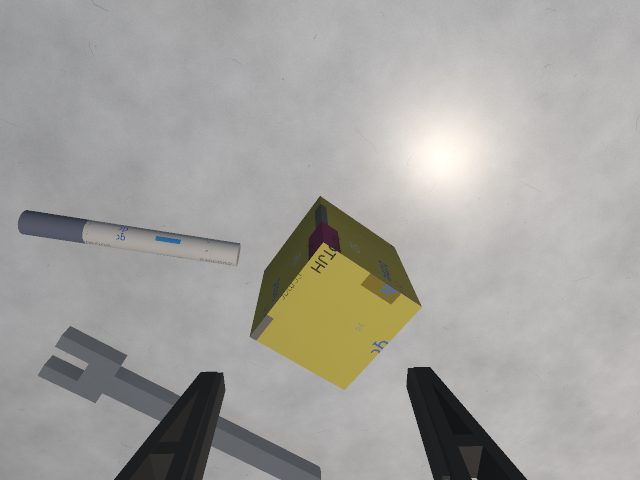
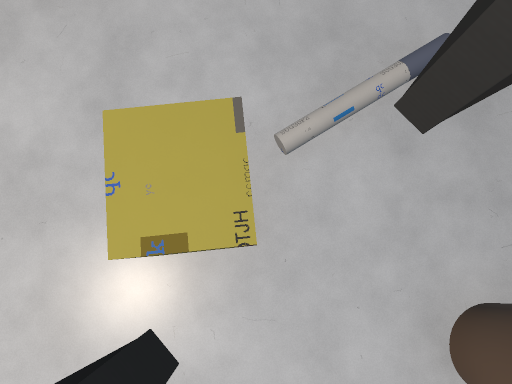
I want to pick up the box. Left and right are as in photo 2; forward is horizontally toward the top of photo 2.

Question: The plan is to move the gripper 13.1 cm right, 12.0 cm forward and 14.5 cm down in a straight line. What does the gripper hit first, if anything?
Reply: Nothing
